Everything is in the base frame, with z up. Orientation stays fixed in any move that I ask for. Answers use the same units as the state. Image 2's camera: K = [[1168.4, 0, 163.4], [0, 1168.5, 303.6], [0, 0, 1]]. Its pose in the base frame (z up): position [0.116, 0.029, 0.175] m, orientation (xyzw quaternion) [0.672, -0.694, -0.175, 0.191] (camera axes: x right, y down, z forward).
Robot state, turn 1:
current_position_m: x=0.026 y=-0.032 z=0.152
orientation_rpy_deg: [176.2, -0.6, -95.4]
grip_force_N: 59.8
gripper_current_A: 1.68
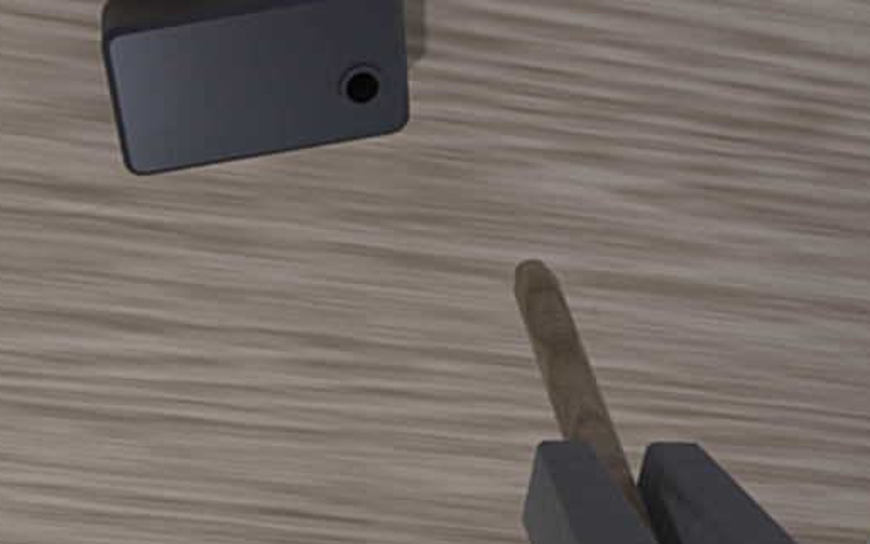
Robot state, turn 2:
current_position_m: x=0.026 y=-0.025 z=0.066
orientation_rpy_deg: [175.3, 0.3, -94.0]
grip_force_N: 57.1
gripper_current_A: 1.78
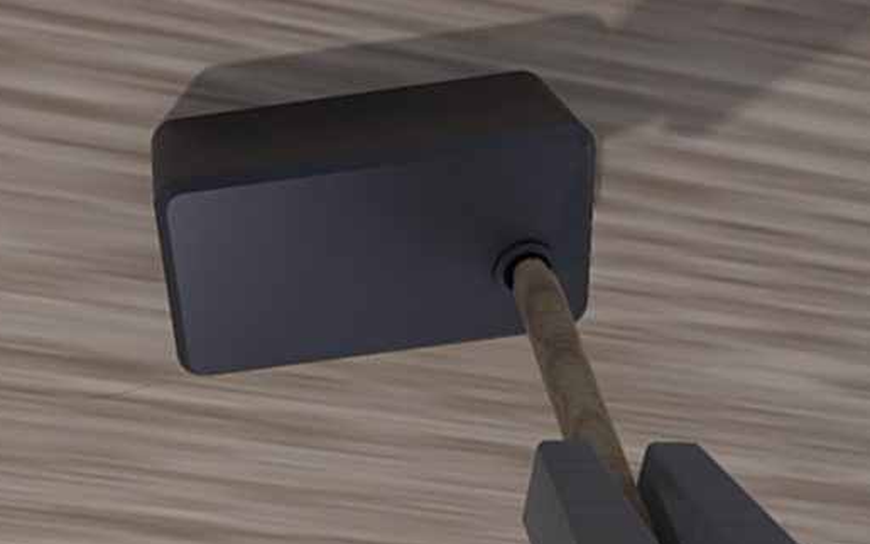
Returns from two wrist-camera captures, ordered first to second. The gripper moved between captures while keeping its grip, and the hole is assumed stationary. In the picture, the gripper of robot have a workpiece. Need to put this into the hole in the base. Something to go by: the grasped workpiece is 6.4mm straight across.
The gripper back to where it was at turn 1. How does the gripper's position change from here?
x=0.000 y=-0.007 z=0.086
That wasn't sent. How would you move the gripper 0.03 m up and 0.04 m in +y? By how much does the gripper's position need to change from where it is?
x=0.000 y=0.040 z=0.030
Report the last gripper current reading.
1.78 A
